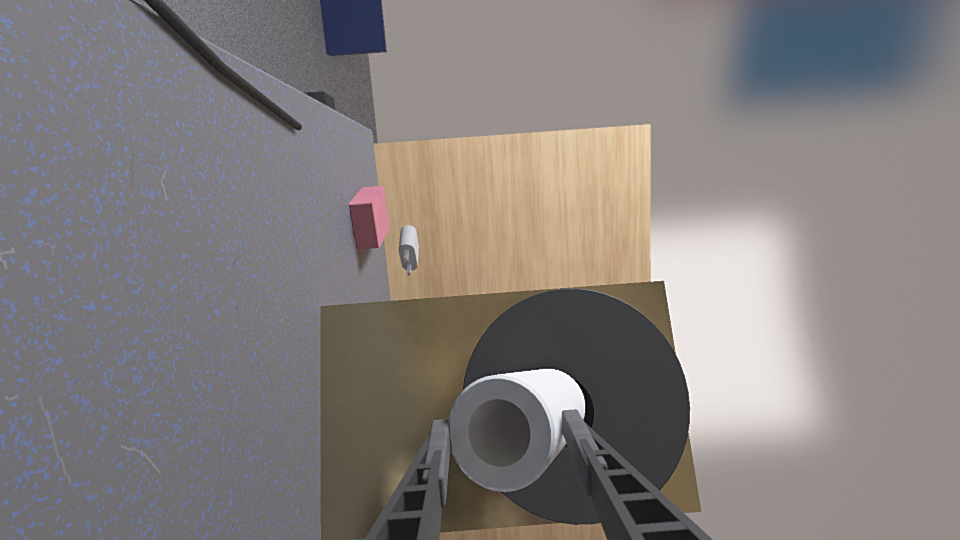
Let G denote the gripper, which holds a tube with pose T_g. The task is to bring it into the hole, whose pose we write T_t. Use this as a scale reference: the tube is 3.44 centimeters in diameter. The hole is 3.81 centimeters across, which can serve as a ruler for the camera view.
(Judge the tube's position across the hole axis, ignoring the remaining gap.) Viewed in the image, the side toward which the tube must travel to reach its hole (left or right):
Right
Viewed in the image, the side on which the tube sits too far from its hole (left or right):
Left
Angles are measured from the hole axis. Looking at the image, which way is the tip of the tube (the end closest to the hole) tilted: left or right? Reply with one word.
right
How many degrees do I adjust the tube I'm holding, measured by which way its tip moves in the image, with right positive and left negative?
-17.8°
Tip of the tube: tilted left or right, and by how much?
Right by 17.8°
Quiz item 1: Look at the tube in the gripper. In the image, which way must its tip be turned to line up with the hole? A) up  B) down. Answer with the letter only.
B
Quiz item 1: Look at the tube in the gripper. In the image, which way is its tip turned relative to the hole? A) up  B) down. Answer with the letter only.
A
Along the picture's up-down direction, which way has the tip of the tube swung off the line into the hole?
Upward
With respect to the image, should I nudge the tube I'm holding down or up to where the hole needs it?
down
